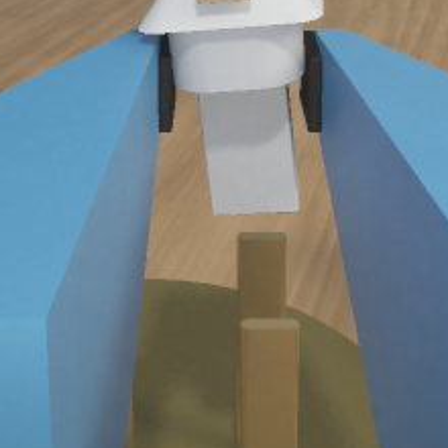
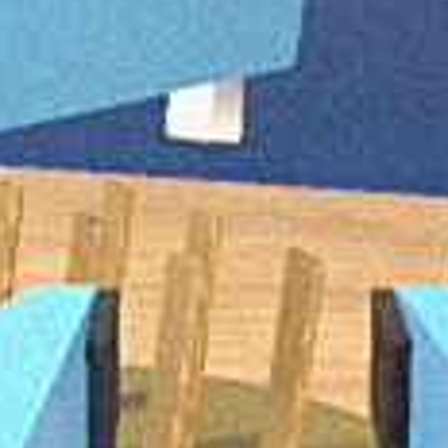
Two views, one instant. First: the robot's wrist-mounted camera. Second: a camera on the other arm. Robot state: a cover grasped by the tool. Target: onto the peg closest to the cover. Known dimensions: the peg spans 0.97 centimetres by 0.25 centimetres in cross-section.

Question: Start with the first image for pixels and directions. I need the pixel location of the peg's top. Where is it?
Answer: [270, 323]
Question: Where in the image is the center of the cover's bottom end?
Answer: [256, 204]
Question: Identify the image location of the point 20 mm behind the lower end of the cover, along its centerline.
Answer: [243, 88]
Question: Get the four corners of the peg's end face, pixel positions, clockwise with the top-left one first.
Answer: [240, 319], [298, 319], [299, 328], [241, 328]
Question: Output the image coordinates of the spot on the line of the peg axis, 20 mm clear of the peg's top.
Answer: [271, 212]
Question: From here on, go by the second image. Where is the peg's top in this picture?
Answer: [187, 258]
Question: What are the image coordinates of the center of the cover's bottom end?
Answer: [203, 138]
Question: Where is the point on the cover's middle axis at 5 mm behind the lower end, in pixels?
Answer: [204, 109]
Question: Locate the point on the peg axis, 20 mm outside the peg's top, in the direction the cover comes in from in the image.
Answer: [201, 143]
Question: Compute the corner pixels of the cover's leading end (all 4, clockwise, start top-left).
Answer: [166, 135], [198, 136], [241, 142], [207, 141]
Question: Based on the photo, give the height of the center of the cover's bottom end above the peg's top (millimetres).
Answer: 20.4
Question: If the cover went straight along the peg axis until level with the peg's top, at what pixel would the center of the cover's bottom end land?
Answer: [188, 254]
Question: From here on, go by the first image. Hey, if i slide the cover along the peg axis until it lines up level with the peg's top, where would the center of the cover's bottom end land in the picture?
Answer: [255, 316]
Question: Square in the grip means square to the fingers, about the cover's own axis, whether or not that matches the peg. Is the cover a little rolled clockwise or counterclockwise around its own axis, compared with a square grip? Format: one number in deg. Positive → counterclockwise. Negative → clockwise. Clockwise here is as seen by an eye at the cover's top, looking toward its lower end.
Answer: -6
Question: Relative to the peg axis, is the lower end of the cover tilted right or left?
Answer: right
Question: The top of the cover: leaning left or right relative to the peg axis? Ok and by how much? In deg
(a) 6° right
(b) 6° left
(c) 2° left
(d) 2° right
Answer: b
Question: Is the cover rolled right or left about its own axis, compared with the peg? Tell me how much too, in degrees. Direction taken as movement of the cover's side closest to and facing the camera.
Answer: 6° left
